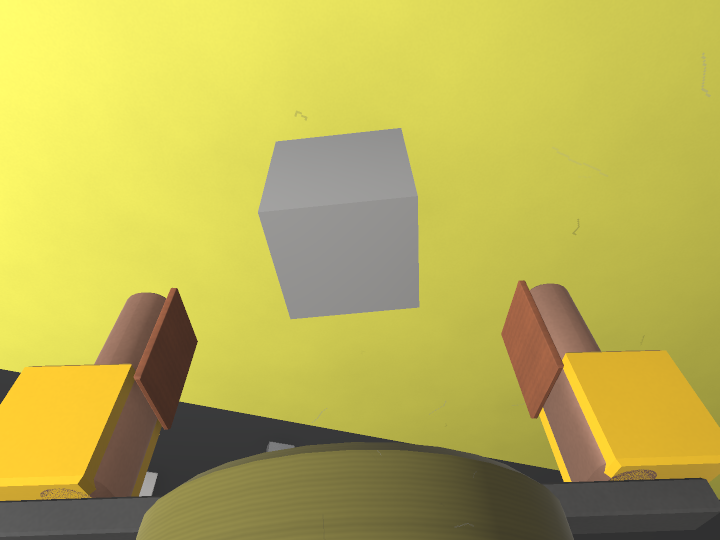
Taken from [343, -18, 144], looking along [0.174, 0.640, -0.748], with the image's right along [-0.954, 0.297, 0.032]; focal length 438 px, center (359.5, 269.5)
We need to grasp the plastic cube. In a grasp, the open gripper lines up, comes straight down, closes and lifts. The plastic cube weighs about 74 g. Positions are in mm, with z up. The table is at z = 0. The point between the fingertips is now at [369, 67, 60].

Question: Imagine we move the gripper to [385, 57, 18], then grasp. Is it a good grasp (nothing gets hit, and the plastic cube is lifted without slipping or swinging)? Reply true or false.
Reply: true

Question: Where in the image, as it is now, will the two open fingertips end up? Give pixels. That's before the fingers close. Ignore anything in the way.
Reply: [164, 214] and [425, 210]

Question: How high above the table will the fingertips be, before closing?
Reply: 18 mm
